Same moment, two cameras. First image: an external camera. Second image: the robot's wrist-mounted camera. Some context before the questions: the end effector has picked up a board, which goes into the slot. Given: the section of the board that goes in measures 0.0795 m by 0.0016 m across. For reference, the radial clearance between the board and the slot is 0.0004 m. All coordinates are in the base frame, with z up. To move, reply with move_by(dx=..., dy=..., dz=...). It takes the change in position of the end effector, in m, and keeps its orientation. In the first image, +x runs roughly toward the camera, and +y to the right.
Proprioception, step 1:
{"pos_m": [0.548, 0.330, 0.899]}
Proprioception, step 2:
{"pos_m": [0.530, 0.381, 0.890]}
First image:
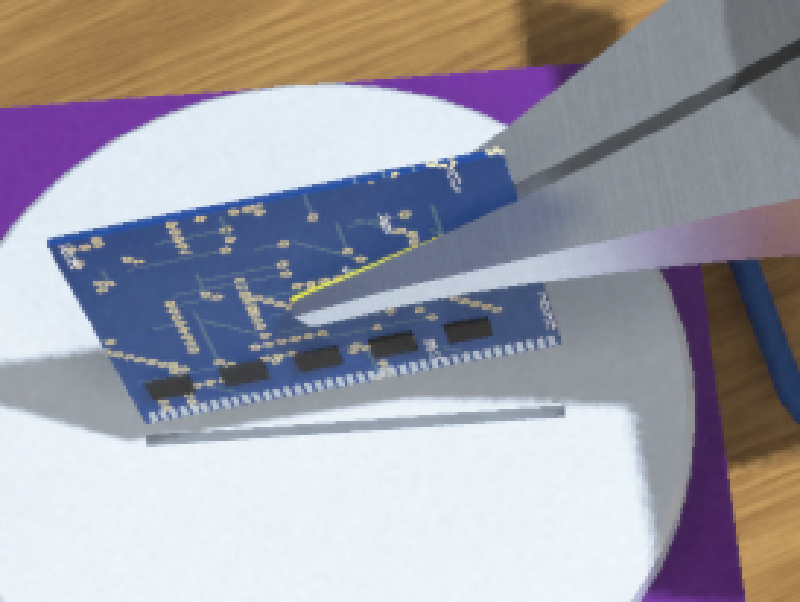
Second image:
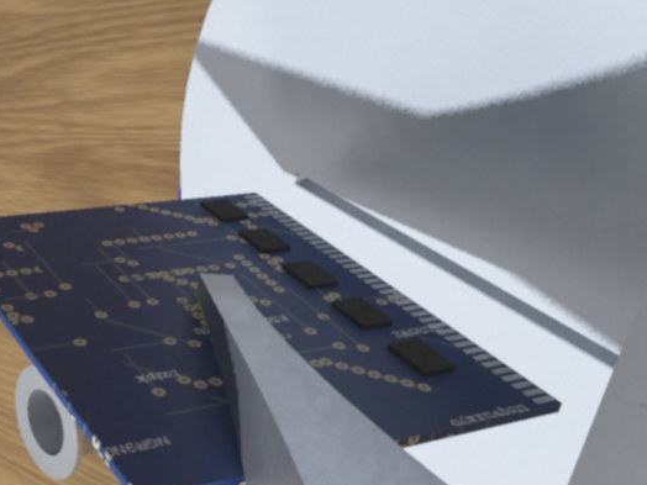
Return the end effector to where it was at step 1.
move_by(dx=0.018, dy=-0.051, dz=0.009)
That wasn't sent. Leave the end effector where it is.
move_by(dx=0.000, dy=0.000, dz=0.000)
